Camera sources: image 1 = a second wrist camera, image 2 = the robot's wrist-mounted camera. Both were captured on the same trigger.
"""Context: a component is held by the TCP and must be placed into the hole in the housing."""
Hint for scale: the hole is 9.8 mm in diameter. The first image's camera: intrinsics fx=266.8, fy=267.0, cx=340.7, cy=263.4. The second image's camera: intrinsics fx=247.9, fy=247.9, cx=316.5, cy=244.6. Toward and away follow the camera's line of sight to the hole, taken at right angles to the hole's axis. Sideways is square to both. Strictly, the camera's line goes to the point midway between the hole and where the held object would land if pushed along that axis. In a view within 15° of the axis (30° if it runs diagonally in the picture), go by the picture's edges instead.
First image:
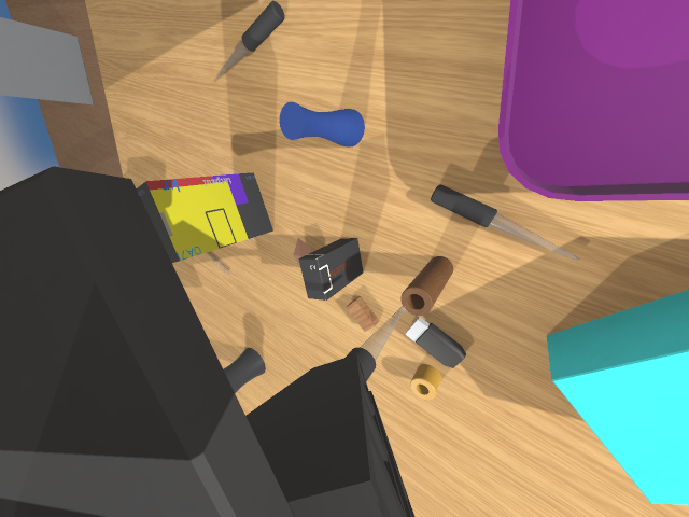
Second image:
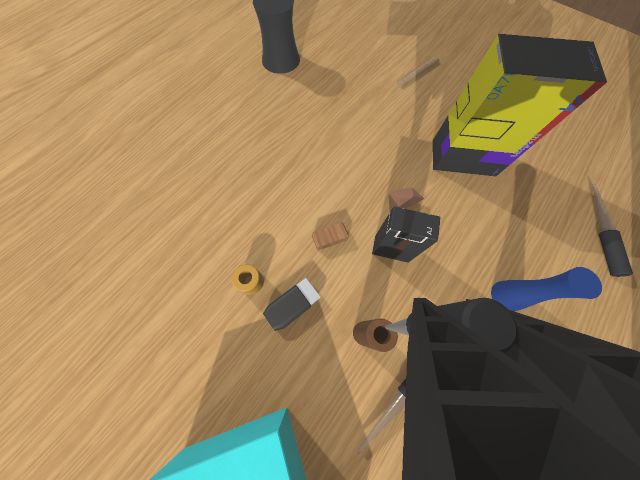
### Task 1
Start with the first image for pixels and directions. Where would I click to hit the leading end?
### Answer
(404, 306)
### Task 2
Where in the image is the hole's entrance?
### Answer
(415, 301)
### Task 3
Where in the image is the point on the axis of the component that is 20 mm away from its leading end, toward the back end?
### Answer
(390, 324)
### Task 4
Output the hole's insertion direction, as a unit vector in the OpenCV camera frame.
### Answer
[0.54, -0.33, 0.78]
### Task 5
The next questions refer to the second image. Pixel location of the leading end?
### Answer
(386, 327)
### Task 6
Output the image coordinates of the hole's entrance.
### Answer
(382, 334)
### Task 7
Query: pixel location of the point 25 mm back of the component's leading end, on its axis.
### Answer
(401, 327)
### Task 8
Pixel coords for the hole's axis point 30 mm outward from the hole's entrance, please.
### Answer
(398, 336)
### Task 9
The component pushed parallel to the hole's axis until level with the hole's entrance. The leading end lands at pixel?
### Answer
(383, 327)
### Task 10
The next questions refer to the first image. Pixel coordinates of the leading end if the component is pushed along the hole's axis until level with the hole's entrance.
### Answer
(408, 301)
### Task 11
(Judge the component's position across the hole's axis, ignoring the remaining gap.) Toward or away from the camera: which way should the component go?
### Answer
Toward the camera
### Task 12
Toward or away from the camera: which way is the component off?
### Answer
Away from the camera
